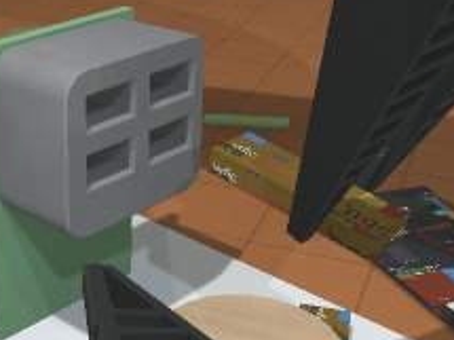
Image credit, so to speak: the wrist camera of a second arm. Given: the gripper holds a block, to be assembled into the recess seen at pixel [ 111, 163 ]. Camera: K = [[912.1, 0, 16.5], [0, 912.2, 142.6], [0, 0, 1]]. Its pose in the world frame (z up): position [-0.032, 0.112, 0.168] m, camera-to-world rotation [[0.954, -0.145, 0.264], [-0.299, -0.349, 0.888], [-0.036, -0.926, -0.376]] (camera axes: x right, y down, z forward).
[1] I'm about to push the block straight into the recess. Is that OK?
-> No. Swing the block's rear end 9 deg up in the image and 5 deg closer to the camera, pivoting on its leading end. Shift the block 13.9 mm down in the image and 7.9 mm closer to the camera. Then guide it straight in.

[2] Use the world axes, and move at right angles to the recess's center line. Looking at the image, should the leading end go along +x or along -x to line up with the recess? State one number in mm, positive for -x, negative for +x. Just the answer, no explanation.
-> 12.5

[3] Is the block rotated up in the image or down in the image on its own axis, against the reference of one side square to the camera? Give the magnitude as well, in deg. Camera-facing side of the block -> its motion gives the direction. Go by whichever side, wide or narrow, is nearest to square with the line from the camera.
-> 33 deg down

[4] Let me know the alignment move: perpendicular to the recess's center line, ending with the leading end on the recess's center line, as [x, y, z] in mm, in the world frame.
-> [-12.5, -5.5, -8.3]

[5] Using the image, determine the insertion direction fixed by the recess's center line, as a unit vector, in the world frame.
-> [-0.40, 0.92, 0.00]

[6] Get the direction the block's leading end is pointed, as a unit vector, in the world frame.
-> [-0.40, 0.90, 0.18]

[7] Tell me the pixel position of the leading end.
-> (227, 150)

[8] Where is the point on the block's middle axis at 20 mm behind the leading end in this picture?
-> (291, 184)

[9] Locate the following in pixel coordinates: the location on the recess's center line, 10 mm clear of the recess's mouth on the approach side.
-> (138, 174)

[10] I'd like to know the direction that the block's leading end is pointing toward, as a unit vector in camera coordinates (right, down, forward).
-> [-0.65, -0.42, 0.63]

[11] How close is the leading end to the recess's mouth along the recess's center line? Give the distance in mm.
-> 29.2 mm

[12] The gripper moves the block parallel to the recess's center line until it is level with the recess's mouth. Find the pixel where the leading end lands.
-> (144, 123)

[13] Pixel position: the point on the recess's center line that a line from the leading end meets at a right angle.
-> (193, 195)

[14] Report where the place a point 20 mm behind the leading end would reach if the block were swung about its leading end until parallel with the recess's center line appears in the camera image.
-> (293, 172)
